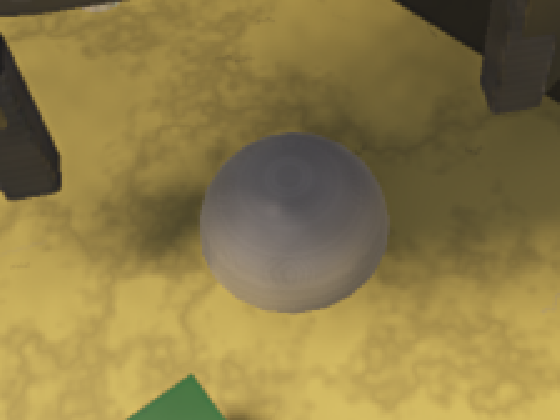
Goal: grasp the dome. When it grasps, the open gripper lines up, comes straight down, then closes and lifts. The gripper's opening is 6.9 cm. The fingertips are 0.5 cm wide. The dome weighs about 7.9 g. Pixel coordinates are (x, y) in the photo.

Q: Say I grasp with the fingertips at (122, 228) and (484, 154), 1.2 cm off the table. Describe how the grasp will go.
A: It slips out of the fingers as they lift.
